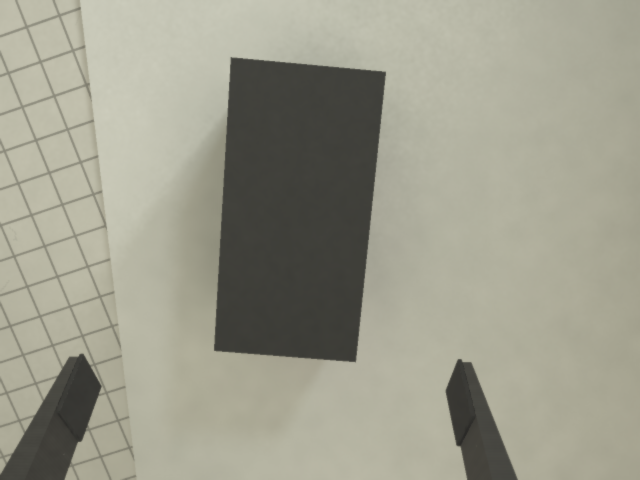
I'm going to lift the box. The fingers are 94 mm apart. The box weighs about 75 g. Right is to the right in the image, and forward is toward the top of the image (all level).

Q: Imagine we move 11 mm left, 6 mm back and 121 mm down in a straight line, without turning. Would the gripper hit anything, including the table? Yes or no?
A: Yes
